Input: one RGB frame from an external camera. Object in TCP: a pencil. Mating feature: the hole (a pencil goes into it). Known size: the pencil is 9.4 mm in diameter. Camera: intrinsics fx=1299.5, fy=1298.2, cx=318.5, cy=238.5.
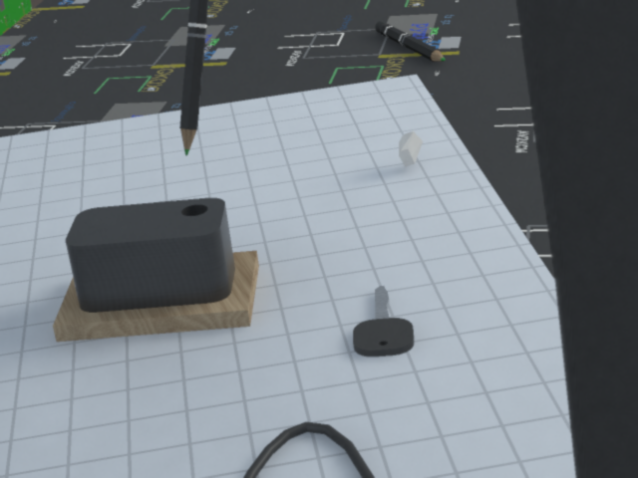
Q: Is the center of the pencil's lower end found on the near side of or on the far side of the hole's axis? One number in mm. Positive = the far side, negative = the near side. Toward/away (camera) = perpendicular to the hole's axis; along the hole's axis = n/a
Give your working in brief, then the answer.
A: Bottom at (186, 155), hole at (194, 210)
Gap along the axis ≈ 30.6 mm
Pushed straight in, it lands at (195, 213)
Its miss has a component of 3.1 px to the near side
Scale that way ≈ 0.84 px/mm
Offset = 3.1 / 0.84 = 3.7 mm
Answer: -3.7

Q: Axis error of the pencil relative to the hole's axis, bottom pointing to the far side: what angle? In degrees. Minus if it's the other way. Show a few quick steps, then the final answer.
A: If it were straight, the pencil would be seen about 68° from end-on
It's seen about 85° from end-on
Its tail end leans 85 - 68 = 17° to the far side, so its bottom points to the near side
Answer: -17

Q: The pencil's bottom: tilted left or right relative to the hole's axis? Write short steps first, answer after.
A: Bottom at (186, 155)
50 mm back along its center line: (195, 50)
If it were straight, that would be at (170, 56)
The difference has a component of 26.2 px right
At about 2.15 px/mm, that's 26.2 / 2.15 = 12.2 mm
Its tail end leans asin(12.2 / 50) = 14° that way, so its bottom points left
Answer: left

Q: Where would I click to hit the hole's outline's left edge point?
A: (181, 212)

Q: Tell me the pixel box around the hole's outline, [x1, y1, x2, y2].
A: [181, 204, 208, 216]

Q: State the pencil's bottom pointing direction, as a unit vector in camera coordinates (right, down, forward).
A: [-0.10, 0.98, 0.14]

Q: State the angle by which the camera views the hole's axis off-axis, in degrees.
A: 66
